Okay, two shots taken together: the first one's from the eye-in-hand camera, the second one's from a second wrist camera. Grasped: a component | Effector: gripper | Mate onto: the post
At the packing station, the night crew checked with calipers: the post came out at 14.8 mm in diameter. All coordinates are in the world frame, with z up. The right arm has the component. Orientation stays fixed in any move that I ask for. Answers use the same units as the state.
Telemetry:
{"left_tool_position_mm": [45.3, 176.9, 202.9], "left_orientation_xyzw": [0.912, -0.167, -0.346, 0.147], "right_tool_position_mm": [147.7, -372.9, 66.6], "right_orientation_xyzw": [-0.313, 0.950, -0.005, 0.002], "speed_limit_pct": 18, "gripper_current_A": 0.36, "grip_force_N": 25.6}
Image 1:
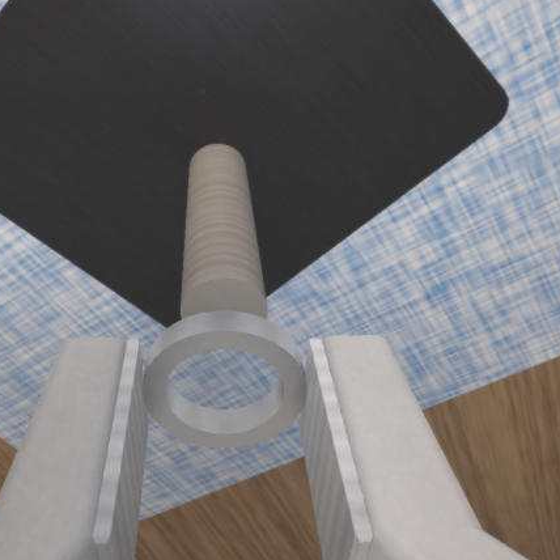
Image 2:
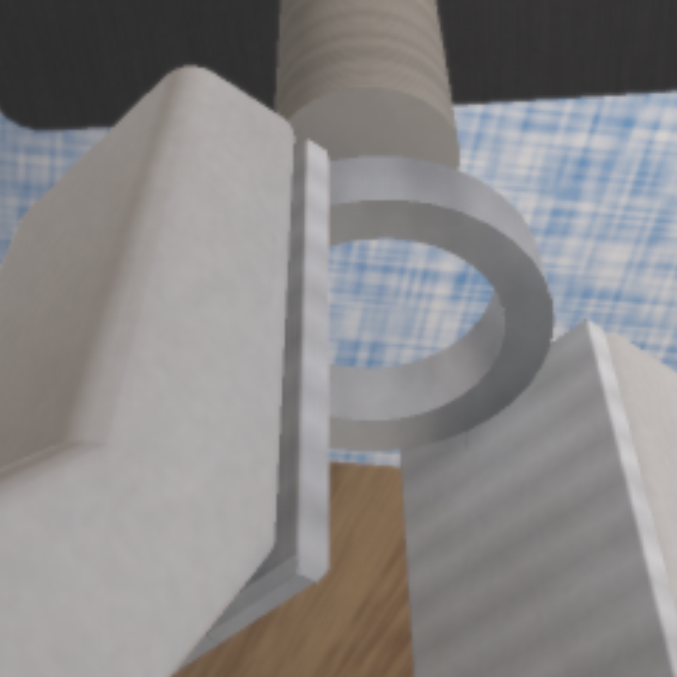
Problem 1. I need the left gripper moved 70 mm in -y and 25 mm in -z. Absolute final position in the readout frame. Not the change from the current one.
[45.3, 106.9, 177.9]
